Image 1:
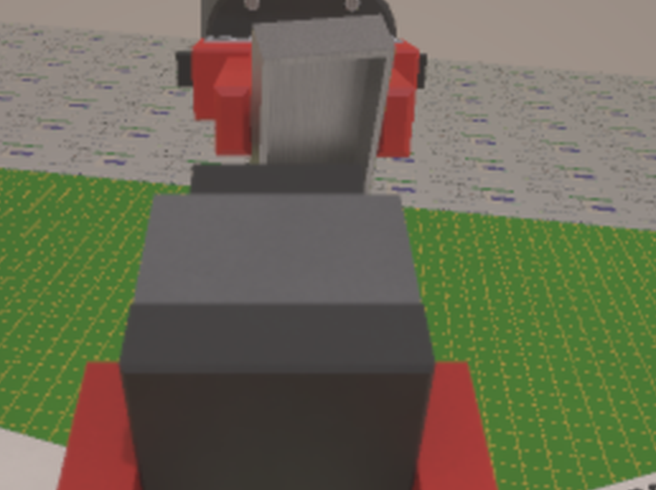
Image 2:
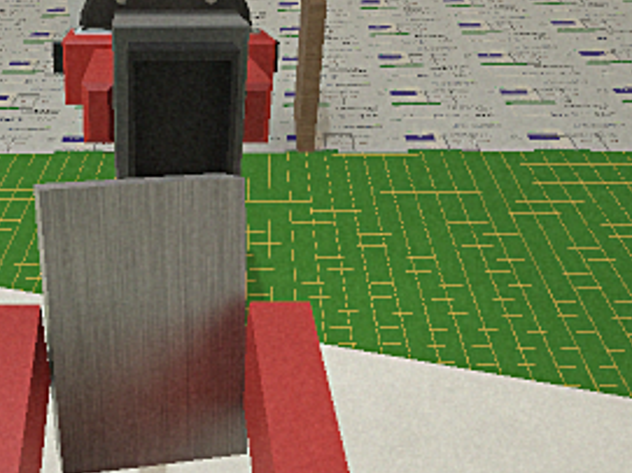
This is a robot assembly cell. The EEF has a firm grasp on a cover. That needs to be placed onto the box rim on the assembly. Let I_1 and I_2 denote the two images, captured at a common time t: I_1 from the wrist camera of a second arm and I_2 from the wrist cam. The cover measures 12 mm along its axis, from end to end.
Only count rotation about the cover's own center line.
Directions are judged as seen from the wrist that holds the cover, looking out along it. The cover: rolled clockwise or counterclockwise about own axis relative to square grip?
Counterclockwise
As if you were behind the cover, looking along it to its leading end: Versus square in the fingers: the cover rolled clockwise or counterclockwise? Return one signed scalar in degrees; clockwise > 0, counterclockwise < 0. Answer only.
-2
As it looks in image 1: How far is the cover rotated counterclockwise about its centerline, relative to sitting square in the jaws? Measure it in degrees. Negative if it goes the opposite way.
-2
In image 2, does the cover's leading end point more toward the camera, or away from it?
Away
